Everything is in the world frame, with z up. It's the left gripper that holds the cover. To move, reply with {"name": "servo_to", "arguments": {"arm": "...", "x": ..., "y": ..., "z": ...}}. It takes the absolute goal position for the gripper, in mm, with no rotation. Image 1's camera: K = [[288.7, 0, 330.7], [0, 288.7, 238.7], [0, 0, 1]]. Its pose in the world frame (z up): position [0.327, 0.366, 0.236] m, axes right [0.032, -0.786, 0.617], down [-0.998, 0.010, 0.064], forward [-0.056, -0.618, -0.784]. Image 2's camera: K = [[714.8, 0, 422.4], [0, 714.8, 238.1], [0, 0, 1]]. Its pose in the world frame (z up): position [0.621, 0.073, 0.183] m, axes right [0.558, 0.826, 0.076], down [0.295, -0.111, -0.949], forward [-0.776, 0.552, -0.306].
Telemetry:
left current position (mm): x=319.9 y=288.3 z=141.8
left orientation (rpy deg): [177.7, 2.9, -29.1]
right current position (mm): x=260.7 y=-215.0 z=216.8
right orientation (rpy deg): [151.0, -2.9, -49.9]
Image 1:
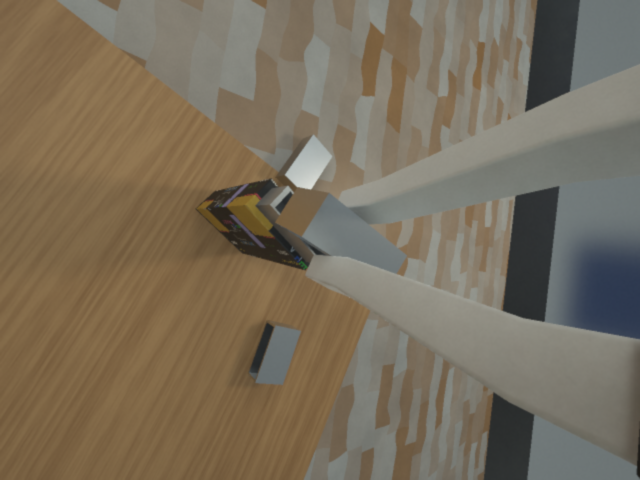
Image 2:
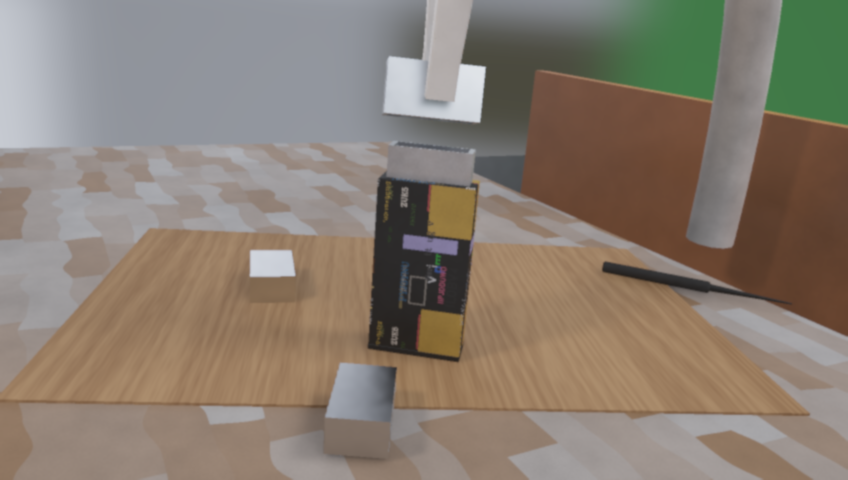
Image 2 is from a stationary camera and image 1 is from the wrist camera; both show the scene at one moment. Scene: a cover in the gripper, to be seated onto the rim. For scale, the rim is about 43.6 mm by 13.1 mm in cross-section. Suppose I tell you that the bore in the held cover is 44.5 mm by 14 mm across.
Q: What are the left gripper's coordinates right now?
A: x=319.9 y=288.3 z=141.8

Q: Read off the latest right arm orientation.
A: [151.0, -2.9, -49.9]

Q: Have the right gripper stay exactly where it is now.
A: {"name": "servo_to", "arguments": {"arm": "right", "x": 260.7, "y": -215.0, "z": 216.8}}
